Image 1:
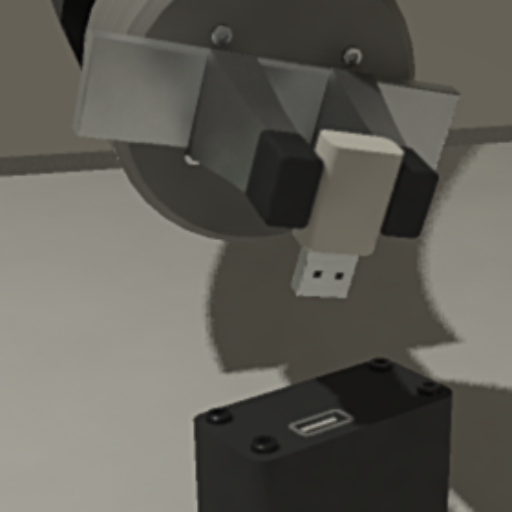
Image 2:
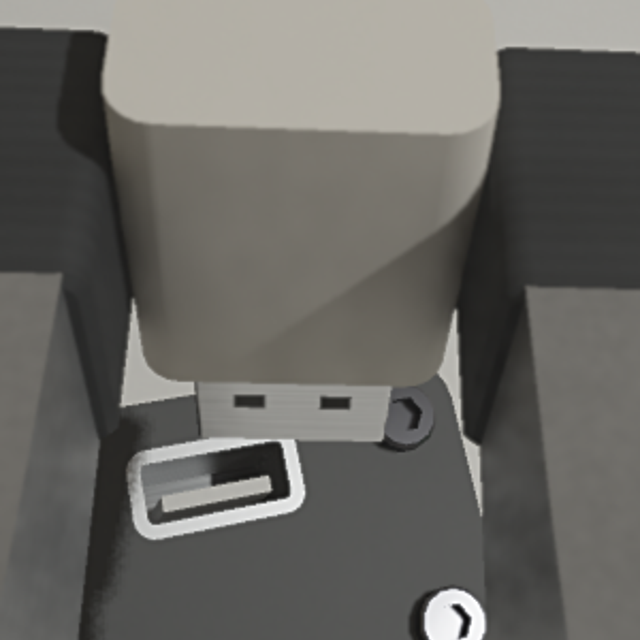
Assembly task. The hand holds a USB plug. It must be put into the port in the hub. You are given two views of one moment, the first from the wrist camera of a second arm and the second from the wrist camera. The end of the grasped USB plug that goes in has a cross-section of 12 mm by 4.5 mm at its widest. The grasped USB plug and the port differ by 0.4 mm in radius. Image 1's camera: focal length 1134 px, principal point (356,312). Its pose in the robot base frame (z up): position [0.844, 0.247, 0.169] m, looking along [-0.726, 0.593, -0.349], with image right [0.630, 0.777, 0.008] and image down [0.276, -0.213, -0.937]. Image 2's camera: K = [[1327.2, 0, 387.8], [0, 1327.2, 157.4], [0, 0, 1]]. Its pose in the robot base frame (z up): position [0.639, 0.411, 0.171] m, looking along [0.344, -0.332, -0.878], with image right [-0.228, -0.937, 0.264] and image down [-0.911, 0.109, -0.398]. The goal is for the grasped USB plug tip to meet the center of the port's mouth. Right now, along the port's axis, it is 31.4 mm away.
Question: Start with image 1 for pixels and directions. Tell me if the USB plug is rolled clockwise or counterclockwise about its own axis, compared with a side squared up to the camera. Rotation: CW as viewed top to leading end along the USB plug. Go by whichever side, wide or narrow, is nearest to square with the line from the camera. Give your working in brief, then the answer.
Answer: Across its leading end, its midline runs from (293,291) to (342,293)
Square to the camera, that would run from (292,284) to (344,300)
So it's rolled about 28° counterclockwise
Final answer: Counterclockwise
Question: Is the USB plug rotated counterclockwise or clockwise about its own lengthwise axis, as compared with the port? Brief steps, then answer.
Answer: Across its leading end, its midline runs from (293,291) to (342,293)
Matched to the port, that would run from (296,294) to (338,290)
So it's rolled about 15° clockwise
Final answer: Clockwise
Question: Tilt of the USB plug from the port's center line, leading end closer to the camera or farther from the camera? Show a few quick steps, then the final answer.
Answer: If it were straight, the USB plug would be seen about 71° from end-on
It's seen about 64° from end-on
Its top leans 71 - 64 = 7° closer to the camera, so its leading end points farther from the camera
Final answer: Farther
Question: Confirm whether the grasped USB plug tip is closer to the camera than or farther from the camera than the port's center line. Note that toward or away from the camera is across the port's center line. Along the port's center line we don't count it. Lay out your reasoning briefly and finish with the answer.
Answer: Image 1: leading end at (318,292), port at (321,422)
Image 2: leading end at (292,409), port at (216,481)
Let g be the gap along the axis, d the offset away from image 1's camera, and s the offset to the right in image 1
s ≈ -0.7 mm
In image 1 it looks 28.6 mm out along the axis: 0.9 g + 0.44 d = 28.6
In image 2 it looks 6.6 mm out along the axis: 0.23 g - 0.95 d - 0.22 s = 6.6
Solving: g = 31.4 mm, d = 0.8 mm
Final answer: Farther
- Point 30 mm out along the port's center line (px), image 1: (321,299)
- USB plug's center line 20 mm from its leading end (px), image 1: (341,211)
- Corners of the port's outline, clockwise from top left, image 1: (292,426), (336,411), (350,418), (306,434)
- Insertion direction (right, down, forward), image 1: [-0.01, 0.94, 0.35]
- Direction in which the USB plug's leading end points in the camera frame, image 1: [-0.27, 0.86, 0.44]
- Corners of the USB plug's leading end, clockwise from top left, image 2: (203,377), (382,381), (383,443), (198,439)
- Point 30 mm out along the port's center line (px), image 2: (283,399)
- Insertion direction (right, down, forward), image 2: [-0.26, 0.40, 0.88]
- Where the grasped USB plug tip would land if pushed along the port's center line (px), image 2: (219,493)
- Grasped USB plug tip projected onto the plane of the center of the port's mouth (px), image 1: (318,421)
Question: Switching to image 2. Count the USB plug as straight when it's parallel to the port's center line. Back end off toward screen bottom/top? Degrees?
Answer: Toward screen top, 12°
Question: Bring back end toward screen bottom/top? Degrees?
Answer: Toward screen bottom, 12°
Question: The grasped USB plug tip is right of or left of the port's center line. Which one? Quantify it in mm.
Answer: 0.3 mm right
